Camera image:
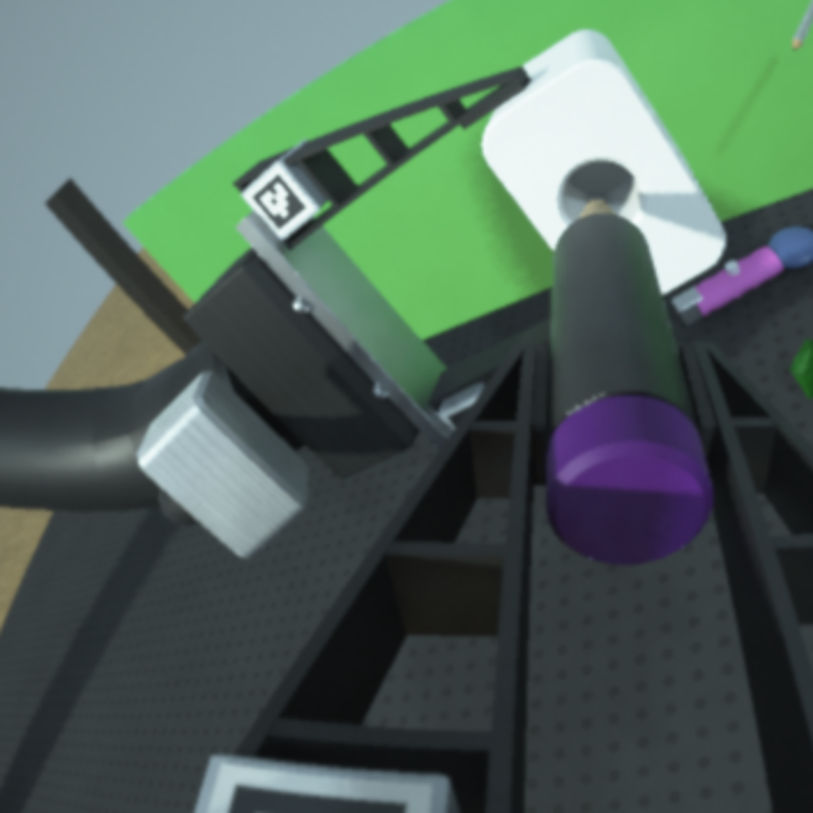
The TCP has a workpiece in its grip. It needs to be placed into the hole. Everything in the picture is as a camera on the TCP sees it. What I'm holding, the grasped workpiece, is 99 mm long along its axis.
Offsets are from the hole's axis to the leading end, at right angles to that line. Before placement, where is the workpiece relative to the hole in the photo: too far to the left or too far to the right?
It's too far to the left.
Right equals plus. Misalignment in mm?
-1 mm
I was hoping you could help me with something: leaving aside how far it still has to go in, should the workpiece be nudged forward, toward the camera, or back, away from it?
back
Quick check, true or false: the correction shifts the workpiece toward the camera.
False
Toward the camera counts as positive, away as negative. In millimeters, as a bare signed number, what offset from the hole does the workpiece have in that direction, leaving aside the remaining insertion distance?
1
